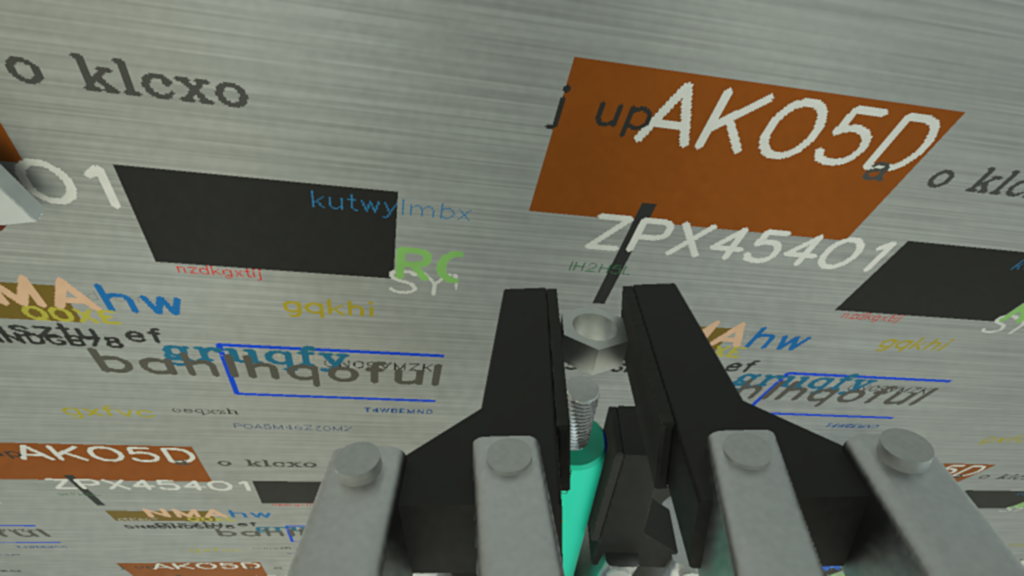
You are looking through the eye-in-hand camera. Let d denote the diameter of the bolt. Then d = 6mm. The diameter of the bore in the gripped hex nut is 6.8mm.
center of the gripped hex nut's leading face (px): (588, 352)
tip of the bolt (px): (582, 388)
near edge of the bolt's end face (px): (580, 401)
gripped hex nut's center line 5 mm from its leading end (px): (594, 327)
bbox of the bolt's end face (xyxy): [565, 375, 600, 401]
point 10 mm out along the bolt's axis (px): (591, 346)
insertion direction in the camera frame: [-0.05, 0.76, 0.65]
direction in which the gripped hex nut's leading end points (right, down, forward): [-0.11, 0.83, 0.54]
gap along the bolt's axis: 10.3 mm
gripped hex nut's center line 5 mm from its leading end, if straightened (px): (593, 329)
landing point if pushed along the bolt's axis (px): (580, 395)

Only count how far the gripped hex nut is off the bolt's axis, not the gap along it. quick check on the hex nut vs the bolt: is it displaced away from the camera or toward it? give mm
toward the camera, 1.7 mm

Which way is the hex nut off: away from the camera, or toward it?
toward

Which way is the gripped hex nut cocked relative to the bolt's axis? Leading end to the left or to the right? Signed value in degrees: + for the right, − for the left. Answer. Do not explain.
-2

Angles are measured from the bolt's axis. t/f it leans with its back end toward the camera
false

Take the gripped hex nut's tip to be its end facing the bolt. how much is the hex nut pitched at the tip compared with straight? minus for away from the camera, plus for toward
+8°
